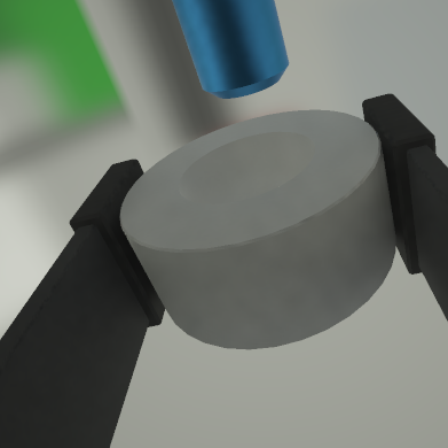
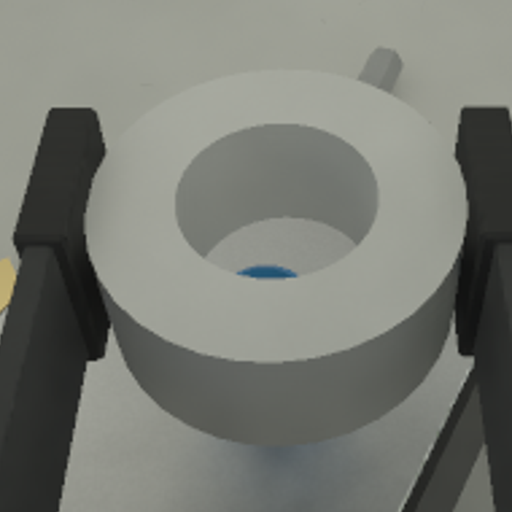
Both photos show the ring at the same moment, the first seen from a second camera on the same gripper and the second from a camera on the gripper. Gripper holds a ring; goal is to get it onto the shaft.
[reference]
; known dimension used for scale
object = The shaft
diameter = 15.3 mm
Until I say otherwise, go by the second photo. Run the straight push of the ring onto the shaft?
Not yet. Move the ring 6.4 mm away from the camera. Then guide it straight on.
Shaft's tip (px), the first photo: (248, 85)
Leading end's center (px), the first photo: (245, 163)
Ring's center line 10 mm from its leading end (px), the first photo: (261, 210)
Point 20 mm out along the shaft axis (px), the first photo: (276, 184)
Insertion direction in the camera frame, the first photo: [-0.26, -0.85, -0.45]
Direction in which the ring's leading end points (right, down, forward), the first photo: [-0.27, -0.85, -0.45]
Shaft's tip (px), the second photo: (263, 299)
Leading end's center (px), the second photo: (284, 288)
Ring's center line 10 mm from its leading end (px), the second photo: (280, 241)
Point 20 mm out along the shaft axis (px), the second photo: (255, 211)
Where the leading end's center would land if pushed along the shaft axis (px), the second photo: (286, 334)
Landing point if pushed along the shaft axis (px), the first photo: (225, 101)
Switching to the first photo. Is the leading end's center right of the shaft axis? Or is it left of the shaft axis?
Left
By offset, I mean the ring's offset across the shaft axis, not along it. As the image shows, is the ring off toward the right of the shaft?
No
